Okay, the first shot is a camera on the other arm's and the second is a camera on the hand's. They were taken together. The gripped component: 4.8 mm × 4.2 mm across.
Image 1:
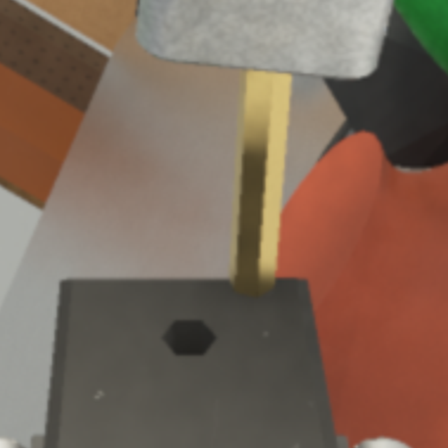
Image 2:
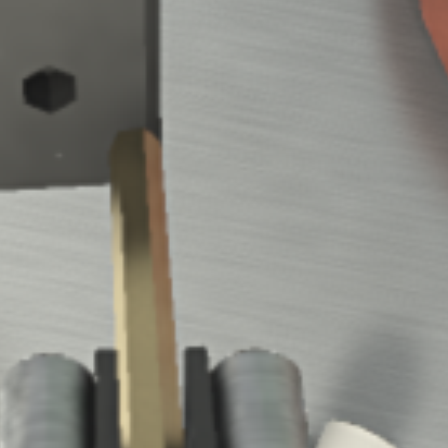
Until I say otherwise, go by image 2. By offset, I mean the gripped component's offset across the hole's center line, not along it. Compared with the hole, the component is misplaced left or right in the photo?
Right
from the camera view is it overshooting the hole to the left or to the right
to the right
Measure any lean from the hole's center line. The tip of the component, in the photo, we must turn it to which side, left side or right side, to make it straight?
left
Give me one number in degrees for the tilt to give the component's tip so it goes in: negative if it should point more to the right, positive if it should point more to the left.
+3°
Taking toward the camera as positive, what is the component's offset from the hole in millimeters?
-7 mm
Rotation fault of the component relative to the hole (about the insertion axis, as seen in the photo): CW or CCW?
CW
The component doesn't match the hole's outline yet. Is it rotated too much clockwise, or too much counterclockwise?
It's rotated too much clockwise.
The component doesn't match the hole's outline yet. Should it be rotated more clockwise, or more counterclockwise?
It should be rotated more counterclockwise.
